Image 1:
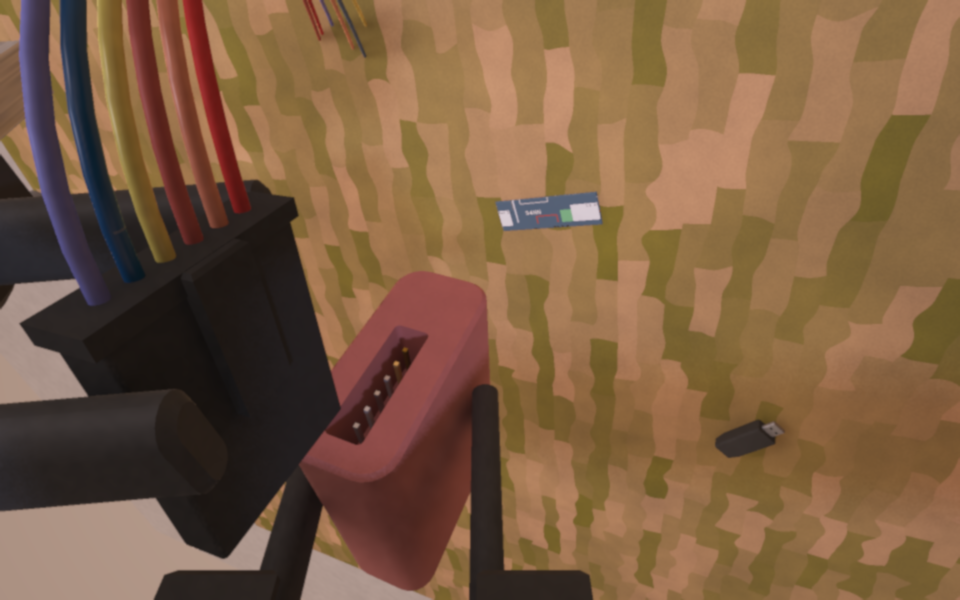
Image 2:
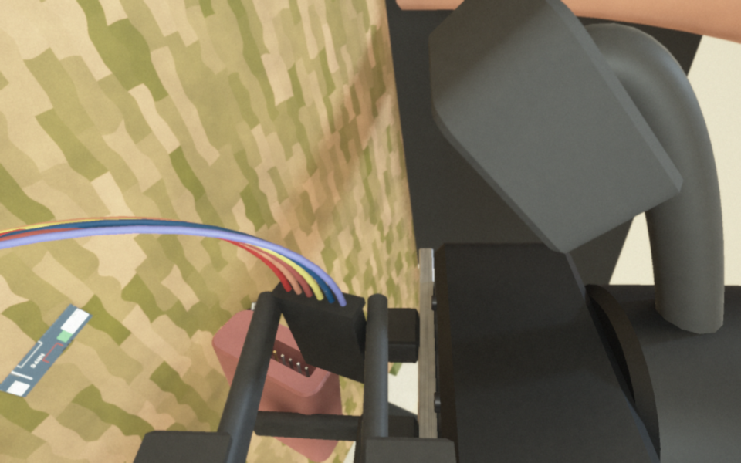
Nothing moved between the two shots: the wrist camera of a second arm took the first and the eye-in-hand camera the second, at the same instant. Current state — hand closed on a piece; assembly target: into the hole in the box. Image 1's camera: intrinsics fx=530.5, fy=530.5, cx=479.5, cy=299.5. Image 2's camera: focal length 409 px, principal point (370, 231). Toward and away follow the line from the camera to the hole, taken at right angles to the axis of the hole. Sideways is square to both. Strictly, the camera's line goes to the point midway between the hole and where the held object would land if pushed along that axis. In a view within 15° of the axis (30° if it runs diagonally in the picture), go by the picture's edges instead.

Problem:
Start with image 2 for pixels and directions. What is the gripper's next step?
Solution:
Swing the piece's rear end 9° right and 4° closer to the camera, pivoting on its leading end. Twist it 3° clockwise, as seen from its rear end. Move the piece 15.3 mm left and 14.2 mm farther from the camera. Then guide it straight in.
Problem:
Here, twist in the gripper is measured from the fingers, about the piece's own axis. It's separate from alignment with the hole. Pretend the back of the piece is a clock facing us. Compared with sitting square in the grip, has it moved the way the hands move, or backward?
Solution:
It has moved the way the hands move, 24°.
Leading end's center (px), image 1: (272, 468)
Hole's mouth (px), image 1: (380, 379)
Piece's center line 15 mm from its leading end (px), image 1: (232, 372)
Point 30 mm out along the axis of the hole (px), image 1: (334, 220)
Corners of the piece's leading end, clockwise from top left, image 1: (306, 398), (343, 408), (226, 562), (183, 544)
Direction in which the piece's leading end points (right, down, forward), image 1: [0.04, 0.81, 0.58]
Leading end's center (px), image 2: (342, 366)
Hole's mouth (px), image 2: (285, 354)
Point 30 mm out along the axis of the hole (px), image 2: (270, 289)
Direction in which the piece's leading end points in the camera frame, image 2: [0.17, 0.76, 0.62]
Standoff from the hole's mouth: 9.8 mm
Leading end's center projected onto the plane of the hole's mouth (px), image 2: (343, 385)
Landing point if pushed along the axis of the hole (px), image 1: (297, 504)
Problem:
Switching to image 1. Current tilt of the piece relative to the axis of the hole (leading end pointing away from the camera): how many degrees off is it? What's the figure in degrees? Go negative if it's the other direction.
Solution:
-9
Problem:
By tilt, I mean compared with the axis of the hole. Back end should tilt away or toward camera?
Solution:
toward
